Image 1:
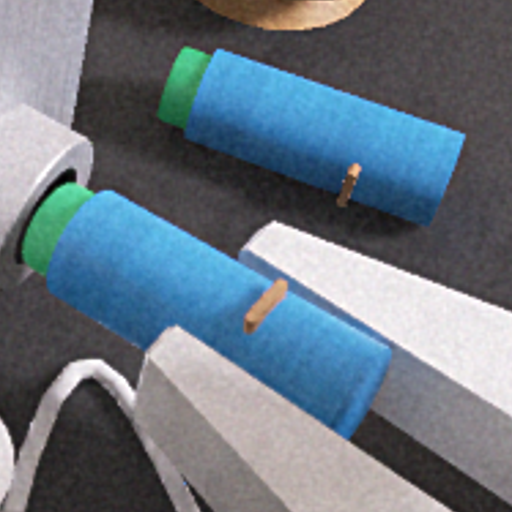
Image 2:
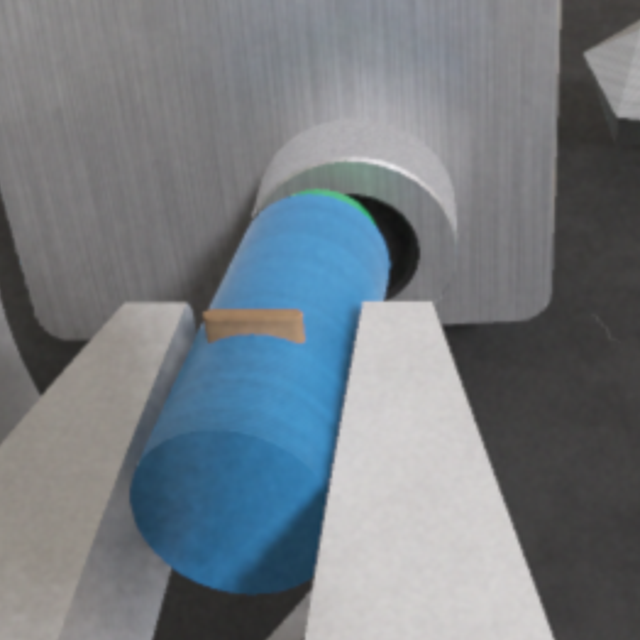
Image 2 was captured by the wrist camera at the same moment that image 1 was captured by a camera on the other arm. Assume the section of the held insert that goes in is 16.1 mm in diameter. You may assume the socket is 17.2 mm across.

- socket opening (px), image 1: [46, 216]
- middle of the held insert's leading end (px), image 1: [50, 224]
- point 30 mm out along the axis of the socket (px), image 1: [199, 306]
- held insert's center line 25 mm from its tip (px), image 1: [176, 298]
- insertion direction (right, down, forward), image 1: [-0.79, -0.47, 0.39]
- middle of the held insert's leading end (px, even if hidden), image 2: [322, 241]
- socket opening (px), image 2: [352, 253]
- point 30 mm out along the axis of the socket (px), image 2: [341, 390]
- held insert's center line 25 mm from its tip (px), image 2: [290, 335]
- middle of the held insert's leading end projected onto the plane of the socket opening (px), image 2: [323, 230]
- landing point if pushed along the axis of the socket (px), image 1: [36, 215]
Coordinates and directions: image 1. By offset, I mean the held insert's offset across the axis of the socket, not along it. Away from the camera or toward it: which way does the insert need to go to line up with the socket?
away
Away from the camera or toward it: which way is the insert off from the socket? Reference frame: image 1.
toward
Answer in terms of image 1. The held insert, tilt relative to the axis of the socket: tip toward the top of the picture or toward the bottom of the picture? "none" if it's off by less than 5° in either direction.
none
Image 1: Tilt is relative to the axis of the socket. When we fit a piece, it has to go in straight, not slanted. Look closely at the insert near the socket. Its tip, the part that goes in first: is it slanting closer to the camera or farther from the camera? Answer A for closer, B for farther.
B
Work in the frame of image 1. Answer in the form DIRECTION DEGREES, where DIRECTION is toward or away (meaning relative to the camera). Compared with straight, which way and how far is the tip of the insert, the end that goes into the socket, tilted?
away 7
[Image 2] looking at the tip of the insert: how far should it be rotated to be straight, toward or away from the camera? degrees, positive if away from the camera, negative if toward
-5°
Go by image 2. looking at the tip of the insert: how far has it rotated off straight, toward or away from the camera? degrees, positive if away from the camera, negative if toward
+5°
